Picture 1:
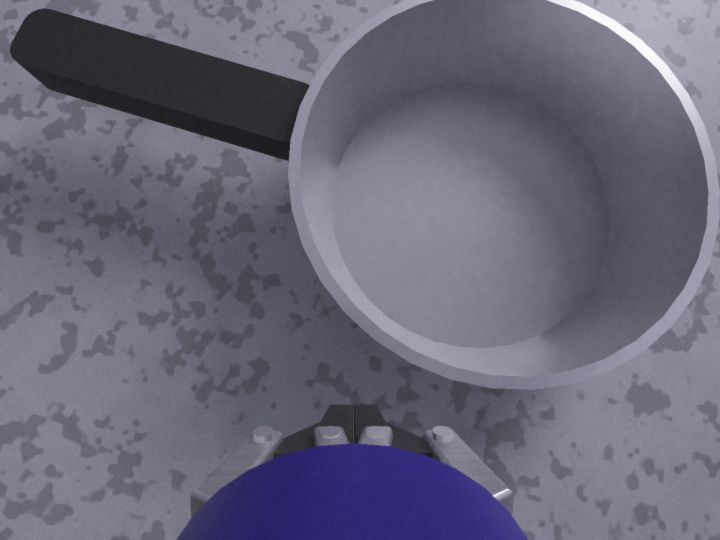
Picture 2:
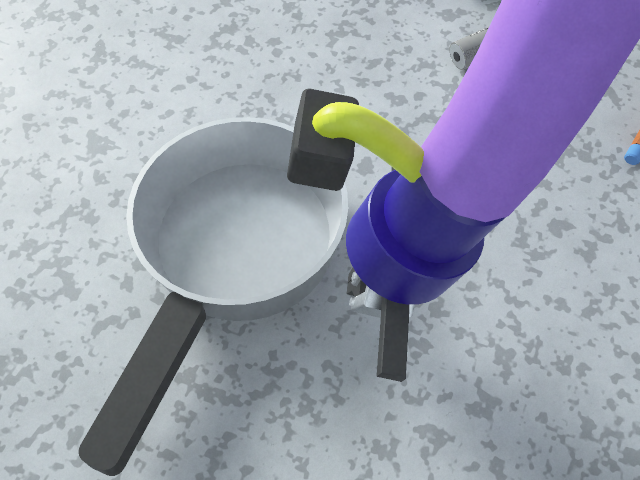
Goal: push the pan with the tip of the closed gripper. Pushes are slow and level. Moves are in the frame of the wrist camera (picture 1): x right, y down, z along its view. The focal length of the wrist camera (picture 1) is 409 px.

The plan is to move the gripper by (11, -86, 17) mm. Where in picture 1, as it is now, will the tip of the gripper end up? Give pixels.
(388, 150)

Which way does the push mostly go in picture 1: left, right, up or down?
up

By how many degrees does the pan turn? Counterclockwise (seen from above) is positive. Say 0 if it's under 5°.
-29
